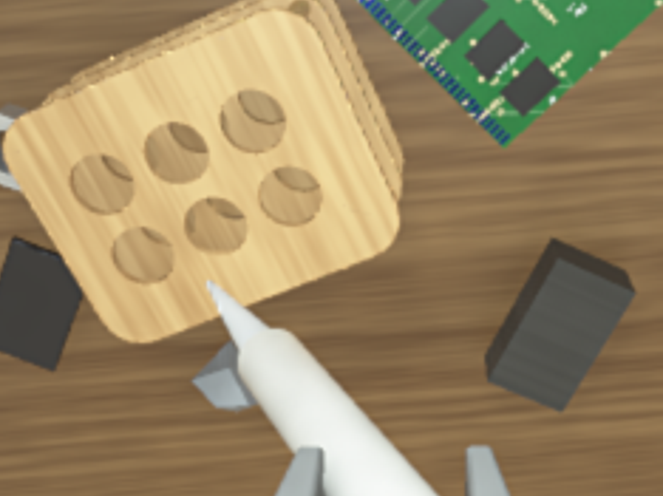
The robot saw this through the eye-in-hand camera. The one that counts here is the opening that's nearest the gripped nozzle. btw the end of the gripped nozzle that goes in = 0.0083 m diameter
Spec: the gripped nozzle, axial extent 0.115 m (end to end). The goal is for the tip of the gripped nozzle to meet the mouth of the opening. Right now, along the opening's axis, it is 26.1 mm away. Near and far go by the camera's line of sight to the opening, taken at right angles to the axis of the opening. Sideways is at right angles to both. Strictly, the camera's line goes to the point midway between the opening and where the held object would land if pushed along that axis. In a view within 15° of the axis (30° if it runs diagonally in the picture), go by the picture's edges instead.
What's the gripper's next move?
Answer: Tilt the gripped nozzle's tail end 19 degrees left and 17 degrees away from the camera, pivoting on its tip. Move the gripped nozzle 4 mm left. Then push it straight in.

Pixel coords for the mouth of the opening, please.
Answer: [215, 226]

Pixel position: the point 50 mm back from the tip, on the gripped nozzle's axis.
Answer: [278, 369]

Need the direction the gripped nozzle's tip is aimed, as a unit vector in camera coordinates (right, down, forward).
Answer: [-0.42, -0.28, 0.86]

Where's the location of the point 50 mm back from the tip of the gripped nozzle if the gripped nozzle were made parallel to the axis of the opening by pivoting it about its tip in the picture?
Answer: [153, 406]

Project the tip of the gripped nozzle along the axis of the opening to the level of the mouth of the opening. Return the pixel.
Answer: [230, 238]
